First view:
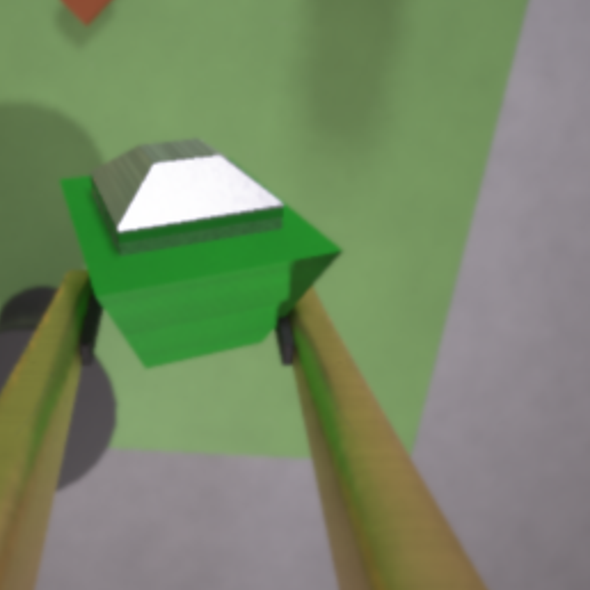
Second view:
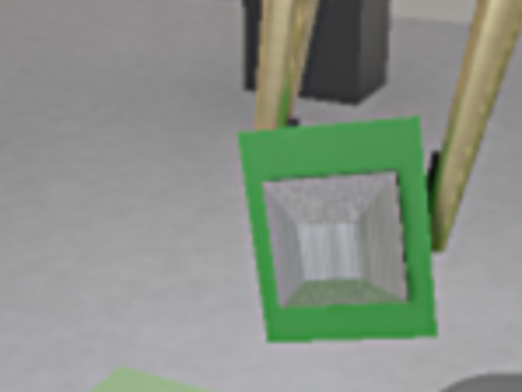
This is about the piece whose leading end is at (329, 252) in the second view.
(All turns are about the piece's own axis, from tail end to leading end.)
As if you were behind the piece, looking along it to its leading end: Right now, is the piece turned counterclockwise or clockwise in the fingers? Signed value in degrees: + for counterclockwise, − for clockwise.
-18
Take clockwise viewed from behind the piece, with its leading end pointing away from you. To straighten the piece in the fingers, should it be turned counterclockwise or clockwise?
Counterclockwise
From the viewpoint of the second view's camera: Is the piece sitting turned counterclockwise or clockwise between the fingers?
Counterclockwise
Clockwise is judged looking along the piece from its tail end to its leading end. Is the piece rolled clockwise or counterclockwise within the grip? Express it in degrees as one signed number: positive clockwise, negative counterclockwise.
18
